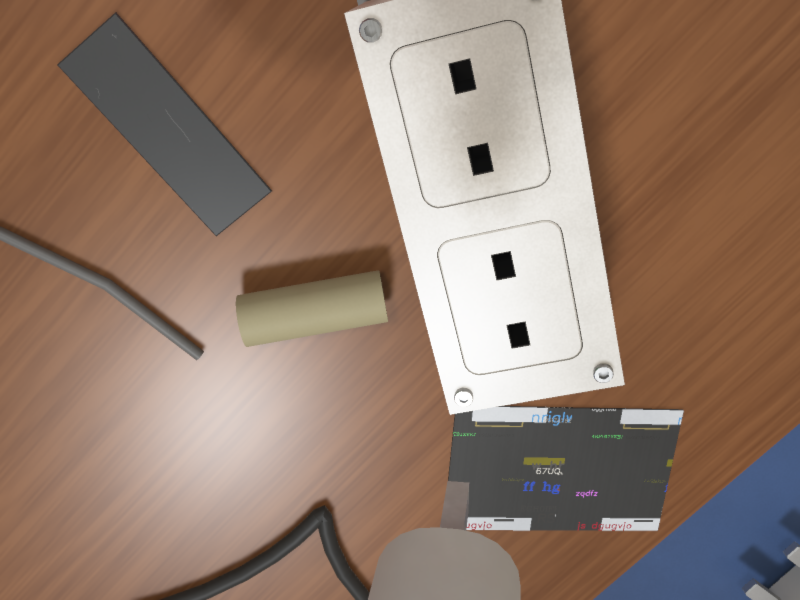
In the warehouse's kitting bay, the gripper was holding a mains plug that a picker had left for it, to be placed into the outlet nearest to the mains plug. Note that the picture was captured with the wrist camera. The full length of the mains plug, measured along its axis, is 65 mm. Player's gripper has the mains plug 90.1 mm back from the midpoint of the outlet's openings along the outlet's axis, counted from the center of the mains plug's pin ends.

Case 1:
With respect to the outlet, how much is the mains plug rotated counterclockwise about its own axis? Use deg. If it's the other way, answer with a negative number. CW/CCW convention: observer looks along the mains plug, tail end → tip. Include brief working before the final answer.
Across its tip, its midline runs from (446, 542) to (467, 544)
Matched to the outlet, that would run from (446, 544) to (467, 542)
So it's rolled about 14° clockwise
Final answer: -14
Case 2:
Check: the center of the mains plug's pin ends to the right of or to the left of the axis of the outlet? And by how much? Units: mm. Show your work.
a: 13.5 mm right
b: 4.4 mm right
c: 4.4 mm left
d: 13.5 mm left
Tip at (457, 543), outlet at (511, 301)
Gap along the axis ≈ 90.1 mm
Pushed straight in, it lands at (464, 333)
Its miss has a component of 47.2 px left
Scale that way ≈ 3.5 px/mm
Offset = 47.2 / 3.5 = 13.5 mm
Final answer: d
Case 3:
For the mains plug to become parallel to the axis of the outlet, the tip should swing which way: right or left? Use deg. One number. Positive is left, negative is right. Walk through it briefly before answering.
Tip at (457, 543)
10 mm back along its center line: (452, 579)
If it were straight, that would be at (455, 581)
The difference has a component of 3.2 px left
At about 5.61 px/mm, that's 3.2 / 5.61 = 0.6 mm
Its tail end leans asin(0.6 / 10) = 3° that way, so its tip points right
Final answer: +3
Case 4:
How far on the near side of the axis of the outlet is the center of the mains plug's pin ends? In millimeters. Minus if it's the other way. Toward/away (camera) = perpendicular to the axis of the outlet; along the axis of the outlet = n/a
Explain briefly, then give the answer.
Tip at (457, 543), outlet at (511, 301)
Gap along the axis ≈ 90.1 mm
Pushed straight in, it lands at (464, 333)
Its miss has a component of 31.6 px to the far side
Scale that way ≈ 3.15 px/mm
Offset = 31.6 / 3.15 = 10.0 mm
Final answer: -10.0
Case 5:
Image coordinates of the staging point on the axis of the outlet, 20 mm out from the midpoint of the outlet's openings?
(513, 332)
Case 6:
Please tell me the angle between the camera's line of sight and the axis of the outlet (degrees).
24
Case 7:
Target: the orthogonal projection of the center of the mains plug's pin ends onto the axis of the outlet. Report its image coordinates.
(529, 500)
